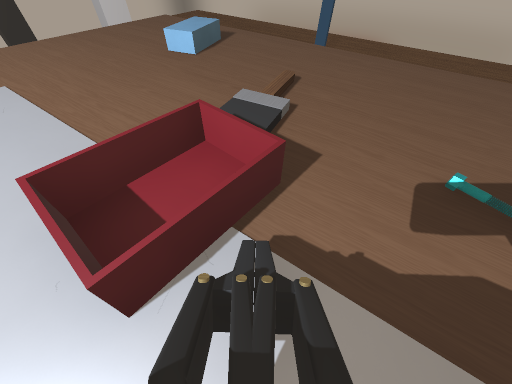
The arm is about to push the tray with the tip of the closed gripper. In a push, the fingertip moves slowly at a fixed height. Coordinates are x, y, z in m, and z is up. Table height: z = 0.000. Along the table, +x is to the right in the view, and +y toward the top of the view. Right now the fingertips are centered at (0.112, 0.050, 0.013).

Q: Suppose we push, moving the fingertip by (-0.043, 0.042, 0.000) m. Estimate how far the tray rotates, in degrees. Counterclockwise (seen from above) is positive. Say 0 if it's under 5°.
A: 0
